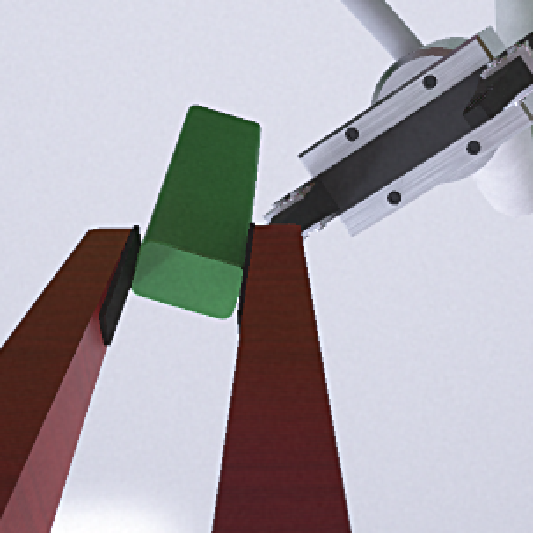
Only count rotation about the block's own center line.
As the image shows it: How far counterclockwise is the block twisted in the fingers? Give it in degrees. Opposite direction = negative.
-20
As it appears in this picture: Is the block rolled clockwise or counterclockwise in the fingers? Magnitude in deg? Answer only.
20° clockwise
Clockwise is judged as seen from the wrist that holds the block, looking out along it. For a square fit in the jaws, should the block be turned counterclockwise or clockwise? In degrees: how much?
20° counterclockwise
